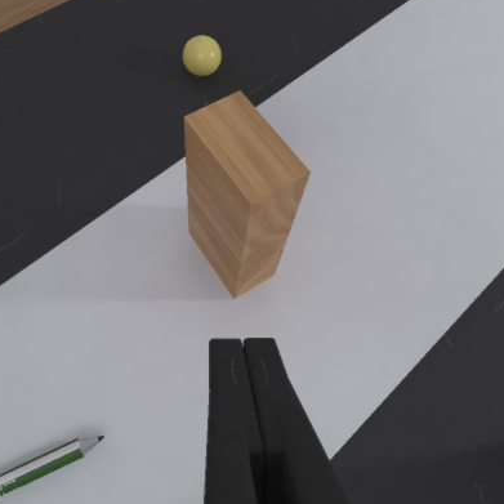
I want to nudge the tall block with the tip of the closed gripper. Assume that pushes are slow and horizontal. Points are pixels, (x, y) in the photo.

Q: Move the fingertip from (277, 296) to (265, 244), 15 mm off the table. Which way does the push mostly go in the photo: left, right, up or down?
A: up

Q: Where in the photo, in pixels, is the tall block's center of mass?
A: (236, 208)

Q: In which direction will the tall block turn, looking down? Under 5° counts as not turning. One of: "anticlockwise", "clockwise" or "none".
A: anticlockwise
